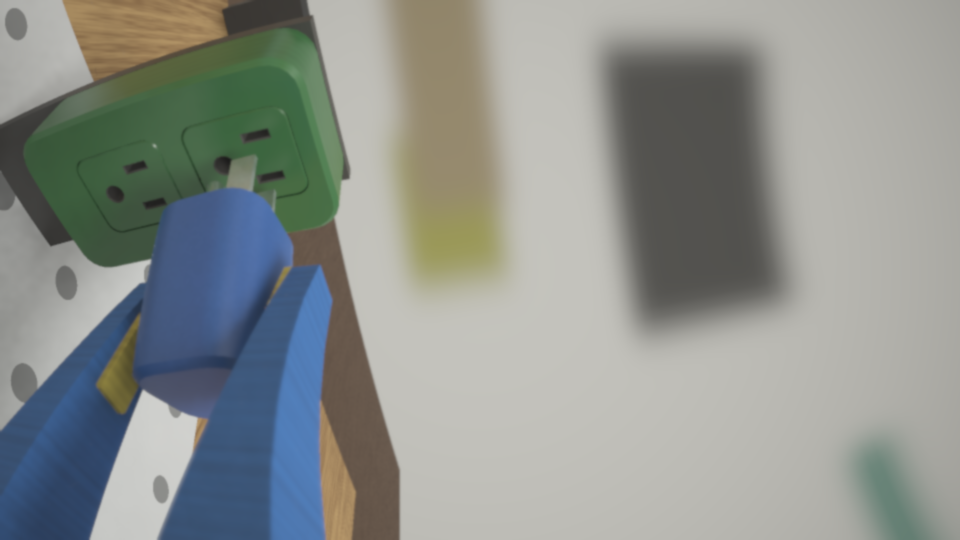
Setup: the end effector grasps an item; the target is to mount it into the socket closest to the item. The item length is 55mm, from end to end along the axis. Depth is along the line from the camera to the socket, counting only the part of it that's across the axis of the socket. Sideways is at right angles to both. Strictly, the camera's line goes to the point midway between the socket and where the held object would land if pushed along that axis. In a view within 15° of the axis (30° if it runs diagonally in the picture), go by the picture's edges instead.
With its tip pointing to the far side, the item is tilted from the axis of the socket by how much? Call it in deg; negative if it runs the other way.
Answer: -8
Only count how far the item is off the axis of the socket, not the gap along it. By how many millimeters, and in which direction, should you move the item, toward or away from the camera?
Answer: 2.8 mm toward the camera
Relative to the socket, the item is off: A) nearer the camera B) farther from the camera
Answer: B
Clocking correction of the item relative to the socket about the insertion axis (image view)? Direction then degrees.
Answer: CW 2 deg
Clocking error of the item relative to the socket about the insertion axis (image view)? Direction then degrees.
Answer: CCW 2 deg
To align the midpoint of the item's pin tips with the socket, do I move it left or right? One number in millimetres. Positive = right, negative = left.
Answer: 0.2
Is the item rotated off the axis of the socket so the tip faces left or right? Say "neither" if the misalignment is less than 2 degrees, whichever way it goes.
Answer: Left
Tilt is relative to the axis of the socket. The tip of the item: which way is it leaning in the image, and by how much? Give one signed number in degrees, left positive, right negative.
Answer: 8°
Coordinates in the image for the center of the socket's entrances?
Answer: [244, 161]
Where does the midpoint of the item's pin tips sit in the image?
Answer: [236, 180]
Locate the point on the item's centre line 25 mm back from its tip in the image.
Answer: [224, 264]
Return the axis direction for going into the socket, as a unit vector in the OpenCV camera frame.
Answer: [-0.16, -0.72, 0.68]
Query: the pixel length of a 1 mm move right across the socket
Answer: 3.8
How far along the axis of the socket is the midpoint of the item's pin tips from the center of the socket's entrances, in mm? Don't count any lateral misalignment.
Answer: 5.1 mm
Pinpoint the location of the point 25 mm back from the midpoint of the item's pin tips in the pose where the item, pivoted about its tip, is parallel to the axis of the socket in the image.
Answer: [213, 250]
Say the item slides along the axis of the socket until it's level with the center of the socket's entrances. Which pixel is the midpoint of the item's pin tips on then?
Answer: [240, 169]
